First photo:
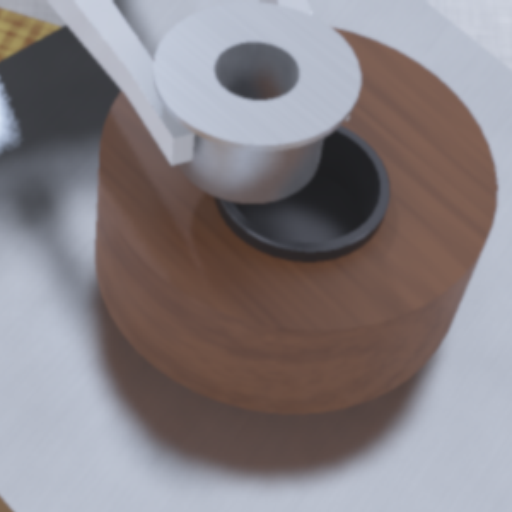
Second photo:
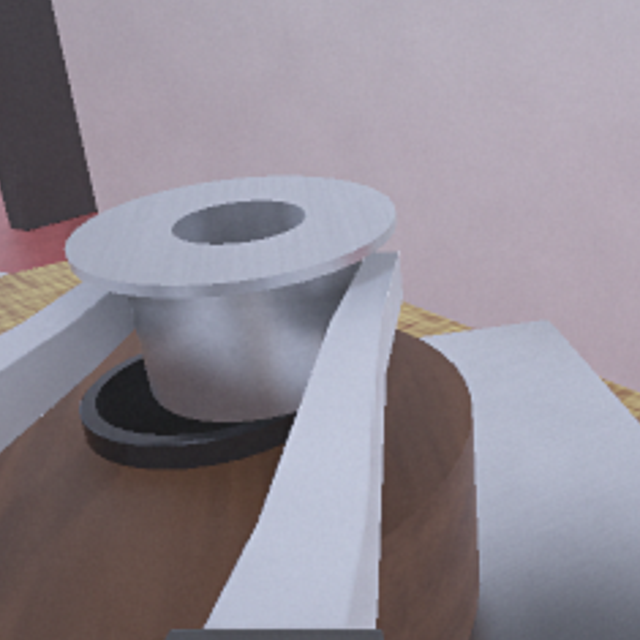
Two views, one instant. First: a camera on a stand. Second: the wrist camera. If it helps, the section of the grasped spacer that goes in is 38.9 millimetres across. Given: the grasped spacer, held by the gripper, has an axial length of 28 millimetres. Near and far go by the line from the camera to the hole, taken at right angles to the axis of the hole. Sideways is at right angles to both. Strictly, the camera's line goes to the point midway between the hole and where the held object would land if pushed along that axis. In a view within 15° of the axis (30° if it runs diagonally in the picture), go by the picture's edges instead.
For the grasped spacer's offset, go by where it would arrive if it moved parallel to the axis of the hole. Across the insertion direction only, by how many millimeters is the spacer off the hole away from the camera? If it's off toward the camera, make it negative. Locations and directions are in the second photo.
-14 mm
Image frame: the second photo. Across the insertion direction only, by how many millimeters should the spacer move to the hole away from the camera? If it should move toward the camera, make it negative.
+14 mm
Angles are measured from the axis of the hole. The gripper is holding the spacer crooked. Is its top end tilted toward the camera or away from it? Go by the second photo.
toward
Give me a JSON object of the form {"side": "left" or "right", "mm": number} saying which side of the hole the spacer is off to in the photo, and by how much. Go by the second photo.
{"side": "right", "mm": 9}
